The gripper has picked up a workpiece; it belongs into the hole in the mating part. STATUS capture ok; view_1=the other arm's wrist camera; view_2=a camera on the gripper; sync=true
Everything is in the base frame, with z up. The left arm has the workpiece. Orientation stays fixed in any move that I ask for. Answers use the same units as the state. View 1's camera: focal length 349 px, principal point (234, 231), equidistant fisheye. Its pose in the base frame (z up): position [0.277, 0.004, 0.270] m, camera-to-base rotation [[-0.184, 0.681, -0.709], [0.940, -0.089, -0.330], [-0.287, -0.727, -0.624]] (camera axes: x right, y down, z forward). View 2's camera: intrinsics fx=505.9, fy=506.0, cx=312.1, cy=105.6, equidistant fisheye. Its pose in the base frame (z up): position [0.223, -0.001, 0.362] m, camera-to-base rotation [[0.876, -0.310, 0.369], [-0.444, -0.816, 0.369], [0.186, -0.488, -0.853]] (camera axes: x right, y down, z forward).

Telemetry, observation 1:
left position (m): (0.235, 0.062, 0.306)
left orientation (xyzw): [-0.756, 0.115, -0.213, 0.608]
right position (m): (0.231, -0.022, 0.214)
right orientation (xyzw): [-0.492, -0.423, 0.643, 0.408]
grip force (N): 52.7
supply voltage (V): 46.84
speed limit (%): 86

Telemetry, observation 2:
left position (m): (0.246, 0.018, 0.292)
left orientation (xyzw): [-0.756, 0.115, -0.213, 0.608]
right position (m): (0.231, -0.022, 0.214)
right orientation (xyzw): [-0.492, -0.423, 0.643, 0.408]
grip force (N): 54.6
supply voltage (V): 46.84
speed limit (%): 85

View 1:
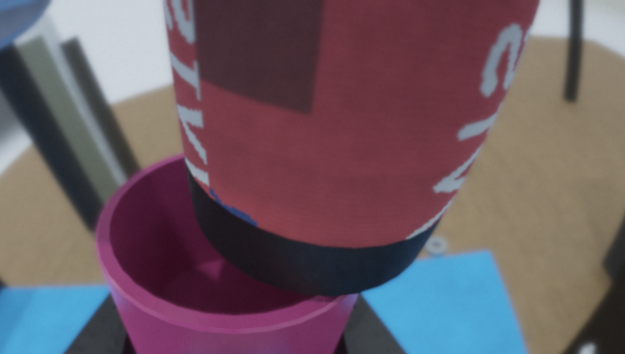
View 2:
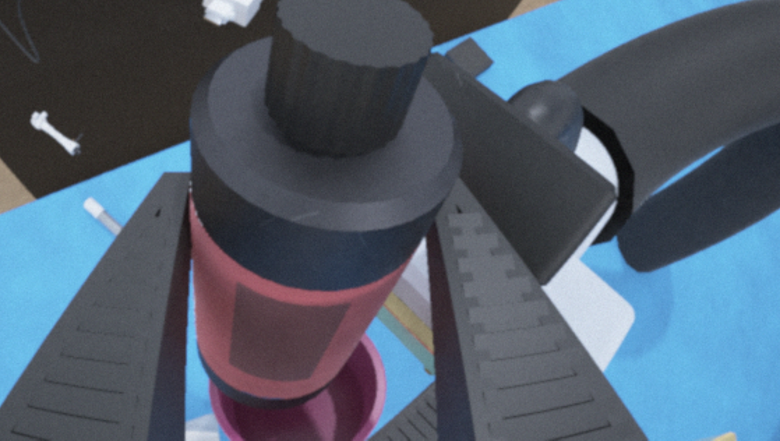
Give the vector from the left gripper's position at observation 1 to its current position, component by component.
(0.011, -0.044, -0.014)
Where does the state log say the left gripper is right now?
(0.246, 0.018, 0.292)
